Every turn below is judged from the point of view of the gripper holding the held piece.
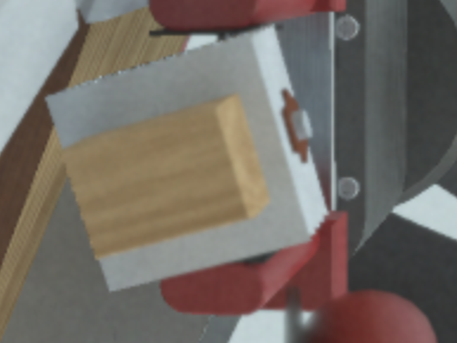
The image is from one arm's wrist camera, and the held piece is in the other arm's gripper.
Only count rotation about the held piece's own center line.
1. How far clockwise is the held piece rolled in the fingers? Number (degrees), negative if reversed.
15
